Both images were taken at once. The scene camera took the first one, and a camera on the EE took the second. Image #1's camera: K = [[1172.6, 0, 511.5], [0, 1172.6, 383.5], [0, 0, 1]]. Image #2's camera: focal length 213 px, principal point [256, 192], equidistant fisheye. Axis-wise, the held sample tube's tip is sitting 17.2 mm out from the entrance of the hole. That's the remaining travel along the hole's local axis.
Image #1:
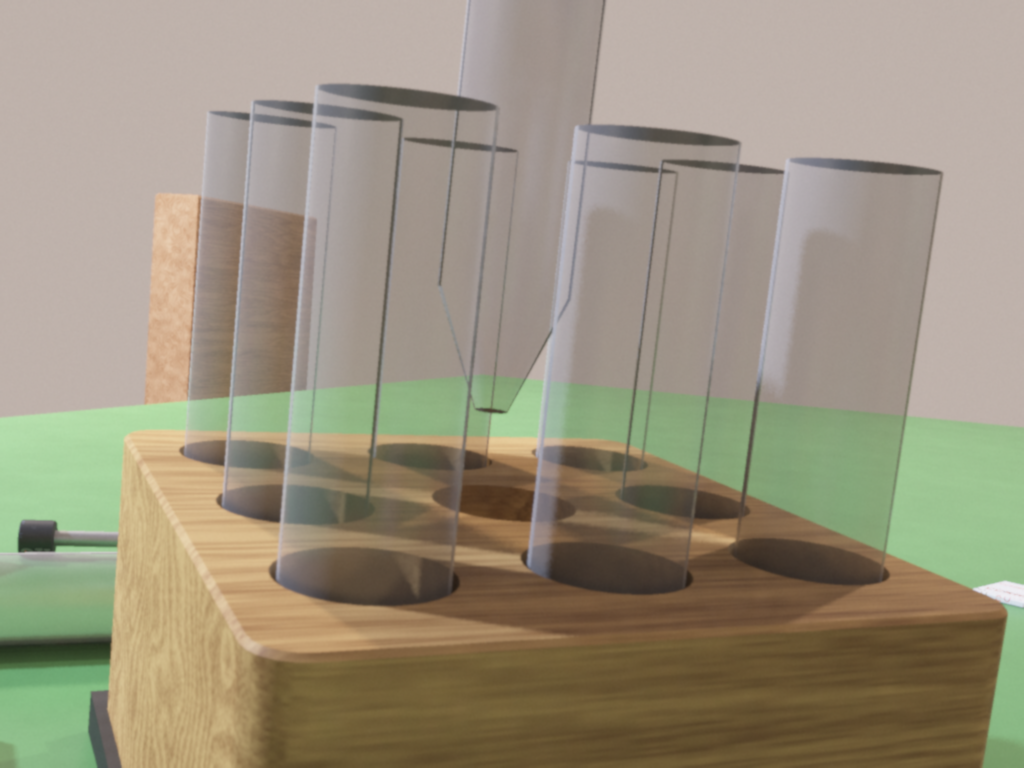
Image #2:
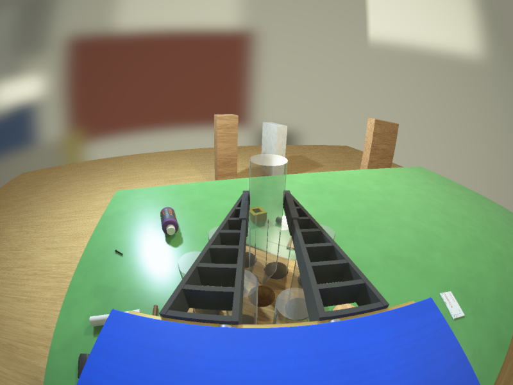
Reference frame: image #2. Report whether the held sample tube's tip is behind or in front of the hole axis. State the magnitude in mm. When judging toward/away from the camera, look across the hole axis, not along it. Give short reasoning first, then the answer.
Image #2: tip at [262, 281], hole at [261, 295]
Image #1: tip at [490, 410], hole at [504, 502]
Let g be the gap along the axis, d the offset away from image #2's camera, and s the offset to the right in image #2
s ≈ -0.3 mm
In image #2 it looks 14.6 mm out along the axis: 0.57 g + 0.82 d = 14.6
In image #1 it looks 17.6 mm out along the axis: 0.97 g + 0.15 d + 0.17 s = 17.6
Solving: g = 17.3 mm, d = 5.8 mm
=> Behind, 5.8 mm
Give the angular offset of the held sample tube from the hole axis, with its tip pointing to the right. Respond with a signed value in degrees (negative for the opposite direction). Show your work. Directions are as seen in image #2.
Tip at [262, 281]
50 mm back along its center line: [264, 245]
If it were straight, that would be at [263, 245]
The difference has a component of 0.7 px to the right
At about 1.16 px/mm, that's 0.7 / 1.16 = 0.6 mm
Its back end leans asin(0.6 / 50) = 1° that way, so its tip points to the left
=> -1
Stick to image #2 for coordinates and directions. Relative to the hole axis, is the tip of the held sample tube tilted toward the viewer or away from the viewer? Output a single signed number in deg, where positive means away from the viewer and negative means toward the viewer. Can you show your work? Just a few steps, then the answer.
If it were straight, the held sample tube would be seen about 39° from end-on
It's seen about 39° from end-on
Its back end leans 39 - 39 = 0°
=> 0
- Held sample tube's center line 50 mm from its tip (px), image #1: [519, 154]
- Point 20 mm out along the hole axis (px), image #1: [514, 402]
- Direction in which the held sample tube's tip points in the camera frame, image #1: [-0.11, 0.99, 0.12]
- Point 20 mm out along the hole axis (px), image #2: [262, 284]
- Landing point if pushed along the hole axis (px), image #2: [261, 291]
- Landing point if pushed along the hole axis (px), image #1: [482, 495]
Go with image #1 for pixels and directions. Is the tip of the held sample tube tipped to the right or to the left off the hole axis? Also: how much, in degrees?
0 degrees
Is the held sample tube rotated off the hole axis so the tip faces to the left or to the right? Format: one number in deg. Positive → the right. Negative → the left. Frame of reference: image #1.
0
